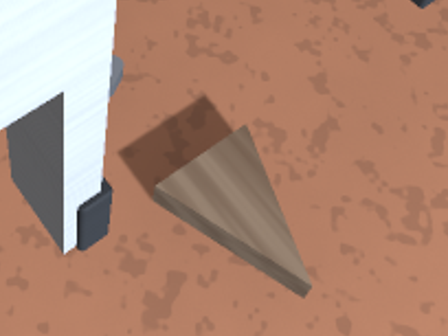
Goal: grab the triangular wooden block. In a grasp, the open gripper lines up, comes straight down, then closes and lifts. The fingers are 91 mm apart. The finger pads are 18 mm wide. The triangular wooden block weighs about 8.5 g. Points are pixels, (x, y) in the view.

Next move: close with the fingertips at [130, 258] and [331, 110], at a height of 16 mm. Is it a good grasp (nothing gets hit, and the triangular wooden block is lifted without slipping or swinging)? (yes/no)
no
